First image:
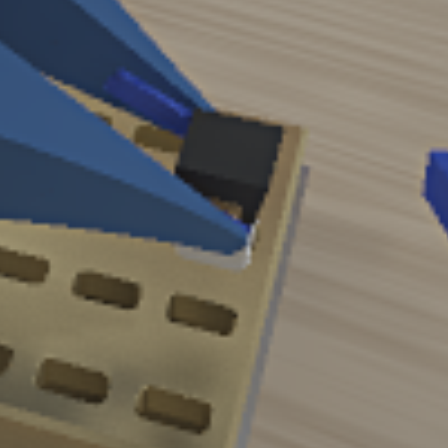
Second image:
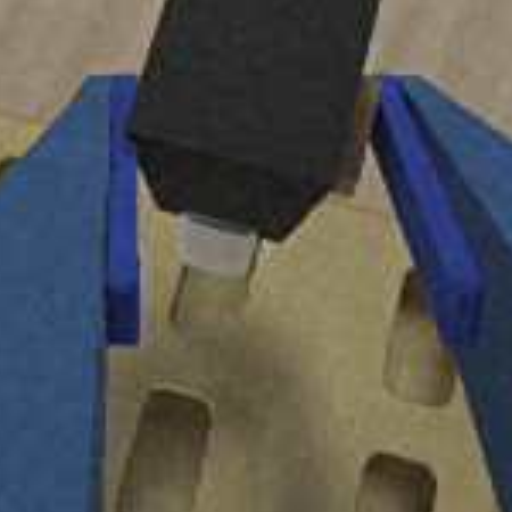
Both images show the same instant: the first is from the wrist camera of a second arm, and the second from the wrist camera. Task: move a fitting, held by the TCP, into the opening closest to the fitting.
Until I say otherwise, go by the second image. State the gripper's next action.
It's lined up and straight, so push it straight in.
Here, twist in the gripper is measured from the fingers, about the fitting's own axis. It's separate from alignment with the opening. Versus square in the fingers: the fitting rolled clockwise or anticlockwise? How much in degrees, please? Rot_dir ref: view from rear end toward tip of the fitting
clockwise, 16 degrees
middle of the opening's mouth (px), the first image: [201, 313]
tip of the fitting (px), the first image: [212, 252]
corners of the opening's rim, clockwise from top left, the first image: [171, 291], [238, 309], [231, 337], [162, 318]
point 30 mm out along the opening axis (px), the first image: [214, 236]
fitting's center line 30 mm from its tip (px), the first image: [228, 162]
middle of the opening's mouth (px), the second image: [216, 274]
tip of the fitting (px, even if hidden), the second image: [228, 204]
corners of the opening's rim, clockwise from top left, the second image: [200, 205], [265, 222], [232, 347], [165, 328]
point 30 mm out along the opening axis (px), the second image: [232, 187]
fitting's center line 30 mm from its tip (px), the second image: [251, 82]
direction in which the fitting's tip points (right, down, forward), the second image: [0.00, 0.42, 0.91]
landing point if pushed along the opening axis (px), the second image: [215, 273]
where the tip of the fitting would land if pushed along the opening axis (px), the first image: [201, 313]
